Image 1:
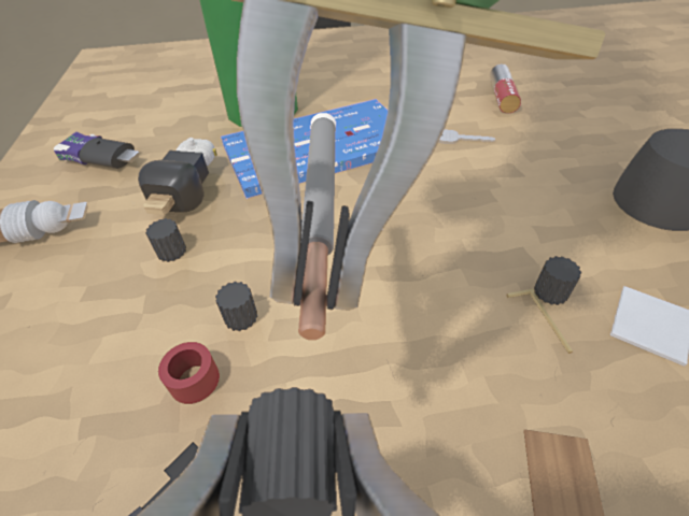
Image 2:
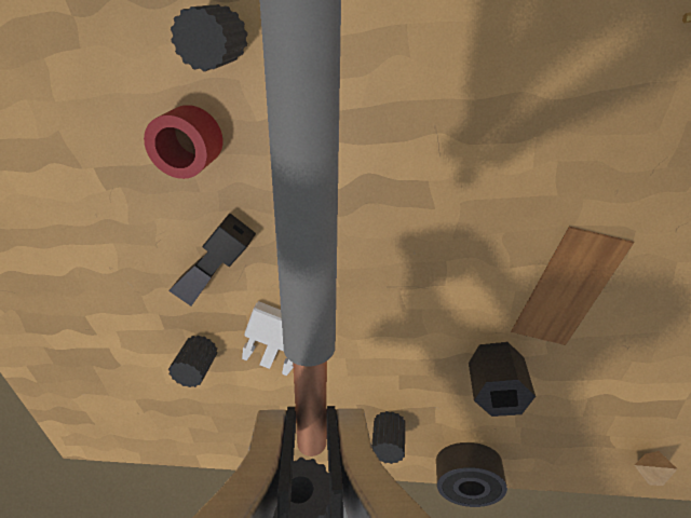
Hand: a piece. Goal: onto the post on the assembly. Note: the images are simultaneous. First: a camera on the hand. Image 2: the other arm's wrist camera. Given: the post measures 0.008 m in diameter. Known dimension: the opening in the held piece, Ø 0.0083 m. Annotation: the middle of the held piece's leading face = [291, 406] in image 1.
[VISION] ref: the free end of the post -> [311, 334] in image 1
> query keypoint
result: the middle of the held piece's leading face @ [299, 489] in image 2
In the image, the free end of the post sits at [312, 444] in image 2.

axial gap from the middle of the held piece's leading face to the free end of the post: 22 mm
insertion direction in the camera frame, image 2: [0.02, -0.86, -0.52]
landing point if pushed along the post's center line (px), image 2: [297, 444]
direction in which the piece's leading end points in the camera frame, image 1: [-0.06, -0.71, 0.70]
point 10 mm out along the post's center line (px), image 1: [310, 365]
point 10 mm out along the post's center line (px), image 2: [312, 466]
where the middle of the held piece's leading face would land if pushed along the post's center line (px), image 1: [297, 333]
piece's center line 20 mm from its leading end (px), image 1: [289, 494]
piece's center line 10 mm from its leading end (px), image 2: [302, 508]
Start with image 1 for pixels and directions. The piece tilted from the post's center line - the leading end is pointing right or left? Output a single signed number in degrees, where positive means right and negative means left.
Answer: -3
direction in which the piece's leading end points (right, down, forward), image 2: [-0.02, -0.86, -0.51]
